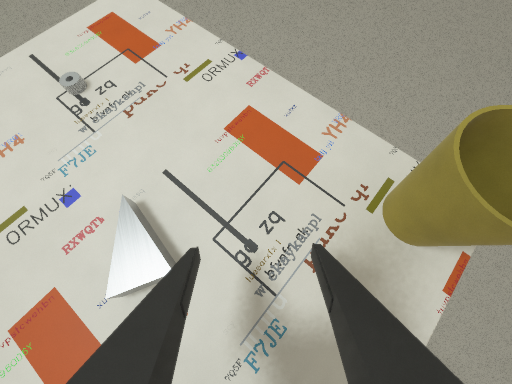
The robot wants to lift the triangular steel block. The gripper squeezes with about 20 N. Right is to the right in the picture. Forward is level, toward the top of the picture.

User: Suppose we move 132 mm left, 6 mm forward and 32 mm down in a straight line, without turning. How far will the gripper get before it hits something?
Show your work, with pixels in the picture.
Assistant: Path of the gripper's tip: [255, 251] to [71, 247]
Height above the table: 78 mm to 46 mm
Nothing is in the way.
Answer: All the way
